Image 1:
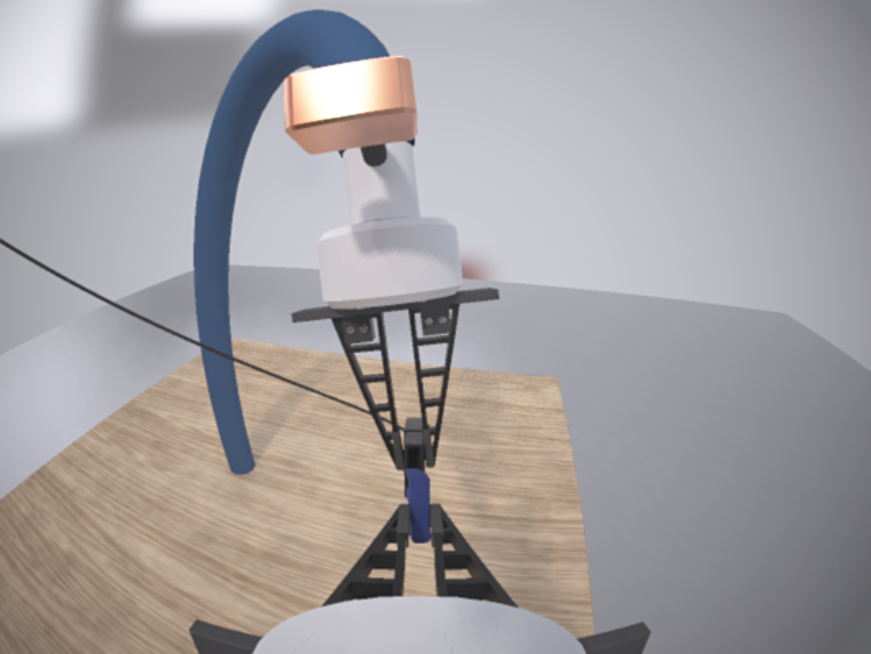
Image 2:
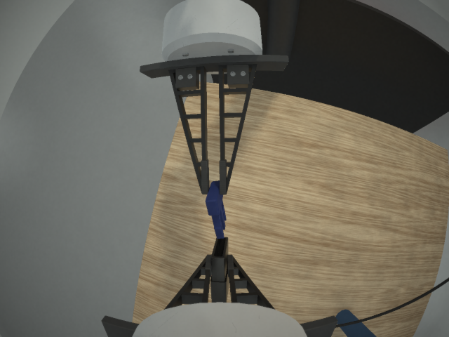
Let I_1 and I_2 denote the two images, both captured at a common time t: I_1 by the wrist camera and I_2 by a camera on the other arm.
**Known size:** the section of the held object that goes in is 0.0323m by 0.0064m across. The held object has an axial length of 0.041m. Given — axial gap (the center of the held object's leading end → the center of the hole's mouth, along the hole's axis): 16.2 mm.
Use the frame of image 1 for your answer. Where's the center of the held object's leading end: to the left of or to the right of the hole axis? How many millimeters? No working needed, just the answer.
left, 1 mm
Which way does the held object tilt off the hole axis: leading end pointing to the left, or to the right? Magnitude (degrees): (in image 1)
left, 7°
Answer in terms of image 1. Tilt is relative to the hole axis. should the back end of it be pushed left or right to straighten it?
left
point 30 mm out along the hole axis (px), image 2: [219, 217]
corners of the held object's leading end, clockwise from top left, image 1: [405, 468], [416, 468], [417, 514], [406, 515]
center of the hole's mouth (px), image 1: [413, 472]
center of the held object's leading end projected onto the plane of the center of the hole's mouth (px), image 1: [412, 481]
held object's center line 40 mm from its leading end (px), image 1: [420, 510]
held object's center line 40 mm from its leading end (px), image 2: [213, 190]
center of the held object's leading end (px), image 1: [411, 492]
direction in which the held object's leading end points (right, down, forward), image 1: [-0.15, 0.22, 0.96]
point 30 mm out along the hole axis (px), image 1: [412, 492]
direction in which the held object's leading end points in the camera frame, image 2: [0.17, 0.93, 0.31]
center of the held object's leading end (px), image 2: [221, 228]
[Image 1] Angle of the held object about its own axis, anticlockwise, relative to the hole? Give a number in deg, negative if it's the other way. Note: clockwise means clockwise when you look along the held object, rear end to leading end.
0
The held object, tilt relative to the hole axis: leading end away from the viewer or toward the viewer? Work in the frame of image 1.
away
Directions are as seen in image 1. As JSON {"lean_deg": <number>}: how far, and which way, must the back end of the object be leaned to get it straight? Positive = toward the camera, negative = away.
{"lean_deg": -12}
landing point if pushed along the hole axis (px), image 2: [222, 242]
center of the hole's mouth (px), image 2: [220, 246]
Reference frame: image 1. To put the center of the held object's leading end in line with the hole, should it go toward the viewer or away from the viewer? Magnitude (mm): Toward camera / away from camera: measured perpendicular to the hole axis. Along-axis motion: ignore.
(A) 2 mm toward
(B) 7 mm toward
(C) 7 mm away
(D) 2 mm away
B
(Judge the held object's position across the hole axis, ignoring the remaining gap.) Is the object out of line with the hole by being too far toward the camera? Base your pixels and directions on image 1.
No
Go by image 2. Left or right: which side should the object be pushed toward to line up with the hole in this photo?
left
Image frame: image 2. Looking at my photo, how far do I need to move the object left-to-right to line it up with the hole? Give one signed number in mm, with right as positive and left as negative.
-2 mm
